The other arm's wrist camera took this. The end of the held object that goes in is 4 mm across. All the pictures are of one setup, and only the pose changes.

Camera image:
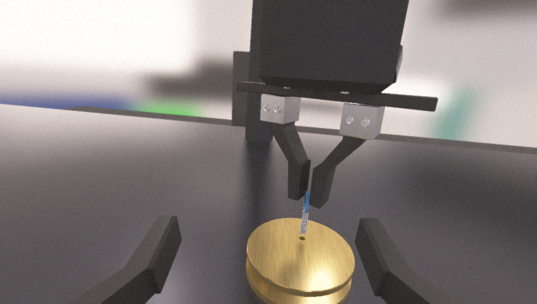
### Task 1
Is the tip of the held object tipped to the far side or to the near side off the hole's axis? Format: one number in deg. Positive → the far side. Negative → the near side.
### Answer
0
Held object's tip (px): [302, 232]

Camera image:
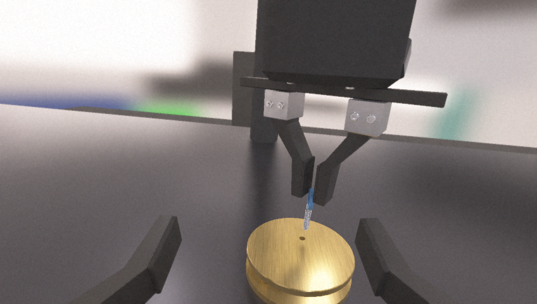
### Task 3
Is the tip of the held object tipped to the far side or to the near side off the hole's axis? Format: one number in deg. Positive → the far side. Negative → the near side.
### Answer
+5
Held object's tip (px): [305, 228]

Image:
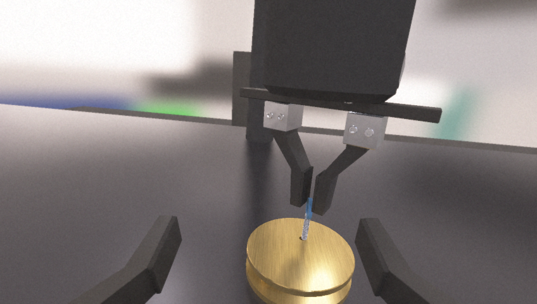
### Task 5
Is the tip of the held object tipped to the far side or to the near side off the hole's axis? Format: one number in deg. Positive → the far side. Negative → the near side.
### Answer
+1
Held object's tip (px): [304, 238]

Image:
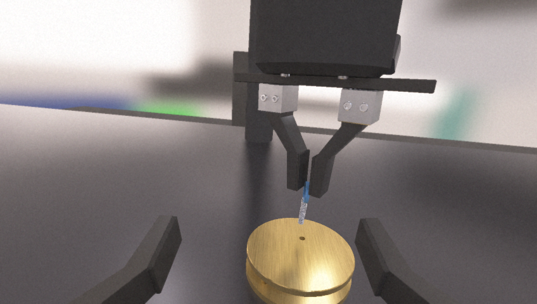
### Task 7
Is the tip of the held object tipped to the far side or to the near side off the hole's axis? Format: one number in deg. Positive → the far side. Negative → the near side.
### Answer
+1
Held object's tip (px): [300, 223]
